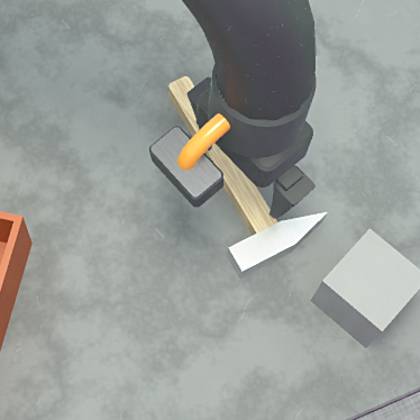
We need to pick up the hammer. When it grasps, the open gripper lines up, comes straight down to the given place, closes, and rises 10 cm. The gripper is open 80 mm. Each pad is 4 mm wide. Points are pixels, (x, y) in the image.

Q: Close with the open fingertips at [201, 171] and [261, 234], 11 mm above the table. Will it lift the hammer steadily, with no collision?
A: No
